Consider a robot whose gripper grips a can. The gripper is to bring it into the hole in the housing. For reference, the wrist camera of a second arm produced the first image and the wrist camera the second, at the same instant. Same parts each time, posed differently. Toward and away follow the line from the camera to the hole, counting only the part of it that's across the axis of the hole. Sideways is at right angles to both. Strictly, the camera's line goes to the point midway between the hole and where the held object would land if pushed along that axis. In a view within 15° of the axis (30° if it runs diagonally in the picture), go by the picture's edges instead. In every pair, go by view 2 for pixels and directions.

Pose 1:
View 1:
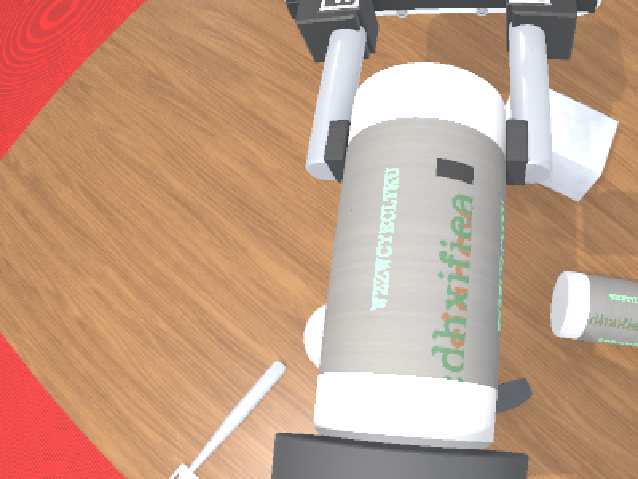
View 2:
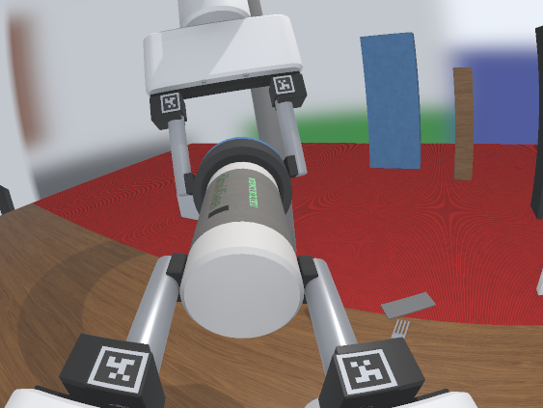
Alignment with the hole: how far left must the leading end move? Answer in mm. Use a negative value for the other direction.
0.0
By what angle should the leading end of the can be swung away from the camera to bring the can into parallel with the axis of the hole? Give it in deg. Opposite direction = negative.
0
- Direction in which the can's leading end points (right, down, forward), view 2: [-0.04, -0.26, 0.96]

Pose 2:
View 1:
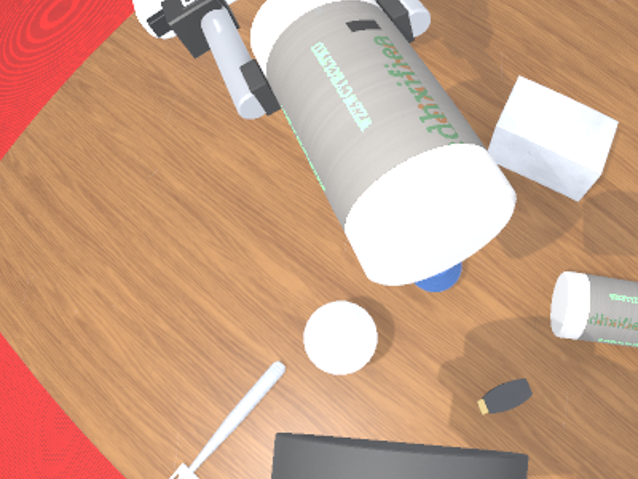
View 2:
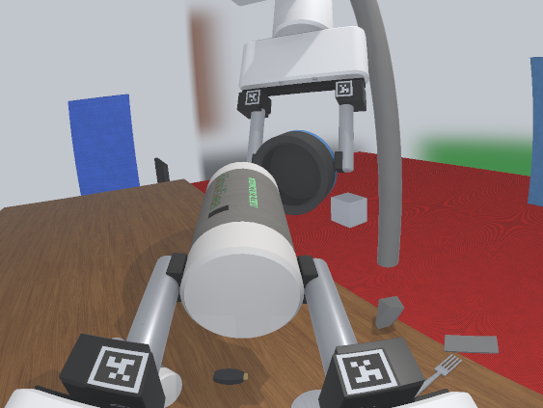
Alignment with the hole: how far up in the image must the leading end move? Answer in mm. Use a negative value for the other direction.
-6.9
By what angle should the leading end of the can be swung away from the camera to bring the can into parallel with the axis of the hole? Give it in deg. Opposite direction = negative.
-25
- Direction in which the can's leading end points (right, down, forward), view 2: [-0.04, -0.26, 0.96]
